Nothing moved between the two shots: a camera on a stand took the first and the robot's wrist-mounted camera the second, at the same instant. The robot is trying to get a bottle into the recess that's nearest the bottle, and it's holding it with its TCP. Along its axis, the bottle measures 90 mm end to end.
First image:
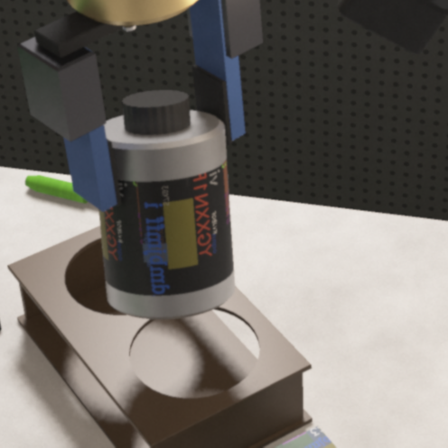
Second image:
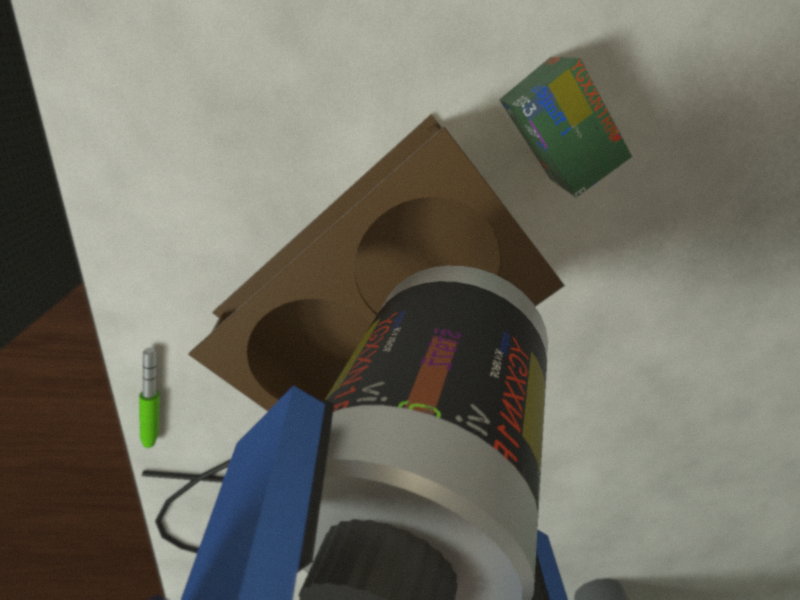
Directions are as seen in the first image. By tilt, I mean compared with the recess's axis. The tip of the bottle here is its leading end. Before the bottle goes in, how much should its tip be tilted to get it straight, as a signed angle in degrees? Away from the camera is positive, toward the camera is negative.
+21.3°

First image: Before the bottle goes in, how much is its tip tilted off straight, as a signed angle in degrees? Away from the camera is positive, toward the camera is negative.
-21.3°

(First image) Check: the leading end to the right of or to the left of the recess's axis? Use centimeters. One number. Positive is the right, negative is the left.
-0.81

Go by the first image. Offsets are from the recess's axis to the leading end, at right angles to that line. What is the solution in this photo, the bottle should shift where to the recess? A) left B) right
B

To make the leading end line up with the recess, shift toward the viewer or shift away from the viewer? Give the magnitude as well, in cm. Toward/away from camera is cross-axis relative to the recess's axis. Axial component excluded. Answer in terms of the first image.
Away, 0.49 cm

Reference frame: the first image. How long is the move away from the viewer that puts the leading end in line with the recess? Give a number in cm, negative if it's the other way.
0.49

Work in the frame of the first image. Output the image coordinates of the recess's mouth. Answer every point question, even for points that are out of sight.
(194, 349)

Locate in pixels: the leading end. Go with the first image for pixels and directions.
(171, 295)

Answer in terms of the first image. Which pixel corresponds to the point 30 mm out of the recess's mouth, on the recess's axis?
(190, 302)

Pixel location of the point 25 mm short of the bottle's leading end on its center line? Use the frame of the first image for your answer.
(167, 242)

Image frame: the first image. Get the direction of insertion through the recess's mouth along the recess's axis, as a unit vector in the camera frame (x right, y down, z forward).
[0.03, 0.77, 0.64]

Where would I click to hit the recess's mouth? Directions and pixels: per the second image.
(428, 269)

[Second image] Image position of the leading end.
(461, 336)

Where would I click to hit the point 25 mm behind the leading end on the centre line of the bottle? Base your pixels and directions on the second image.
(445, 386)

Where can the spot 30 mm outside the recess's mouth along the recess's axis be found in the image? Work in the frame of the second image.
(438, 306)

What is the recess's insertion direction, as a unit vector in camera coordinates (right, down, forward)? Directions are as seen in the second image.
[-0.07, -0.48, 0.87]

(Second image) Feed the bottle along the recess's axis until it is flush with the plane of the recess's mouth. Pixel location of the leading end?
(443, 284)

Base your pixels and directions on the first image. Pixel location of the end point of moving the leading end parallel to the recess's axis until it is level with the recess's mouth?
(177, 358)

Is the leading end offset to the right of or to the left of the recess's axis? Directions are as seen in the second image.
Right

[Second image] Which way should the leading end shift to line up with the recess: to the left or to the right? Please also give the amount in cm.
Left, 0.42 cm
